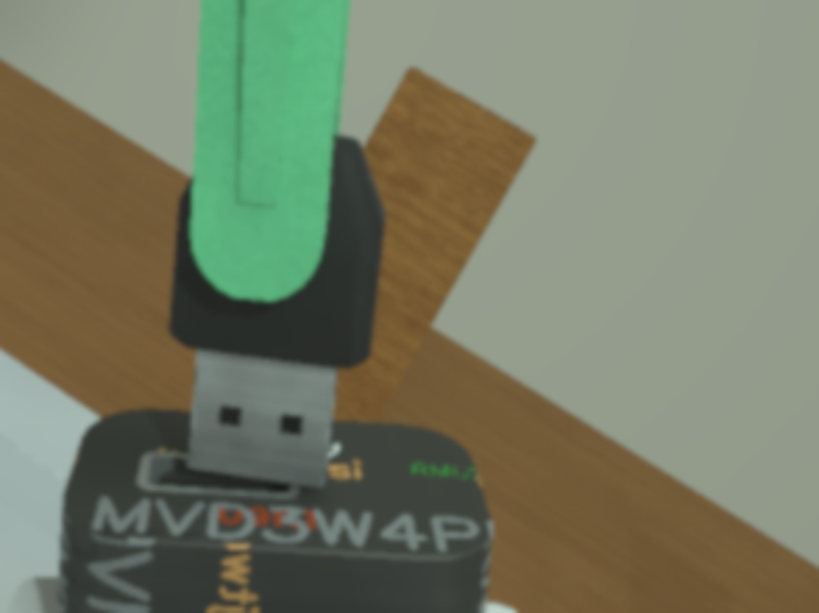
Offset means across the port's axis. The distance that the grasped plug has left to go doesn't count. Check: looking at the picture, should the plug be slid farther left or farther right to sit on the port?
Farther left
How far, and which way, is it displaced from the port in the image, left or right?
3 mm right
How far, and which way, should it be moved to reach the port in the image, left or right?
3 mm left
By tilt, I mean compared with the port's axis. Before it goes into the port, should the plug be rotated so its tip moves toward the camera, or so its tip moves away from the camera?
It should be rotated so its tip moves toward the camera.
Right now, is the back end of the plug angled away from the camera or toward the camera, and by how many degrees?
Toward the camera, 4.6 degrees
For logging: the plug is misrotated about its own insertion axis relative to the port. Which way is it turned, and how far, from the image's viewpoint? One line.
clockwise 6.3 degrees
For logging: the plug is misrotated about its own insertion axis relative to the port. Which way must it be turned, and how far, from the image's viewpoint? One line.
counterclockwise 6.3 degrees
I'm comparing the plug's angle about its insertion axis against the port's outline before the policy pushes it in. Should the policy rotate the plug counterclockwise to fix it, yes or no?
Yes.
